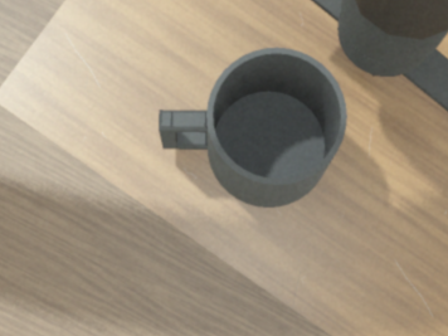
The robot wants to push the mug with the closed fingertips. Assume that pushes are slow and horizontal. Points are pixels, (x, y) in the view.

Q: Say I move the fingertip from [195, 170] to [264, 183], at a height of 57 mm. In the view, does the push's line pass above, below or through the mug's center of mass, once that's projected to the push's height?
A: Below it

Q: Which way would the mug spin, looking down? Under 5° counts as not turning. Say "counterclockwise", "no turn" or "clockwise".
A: counterclockwise
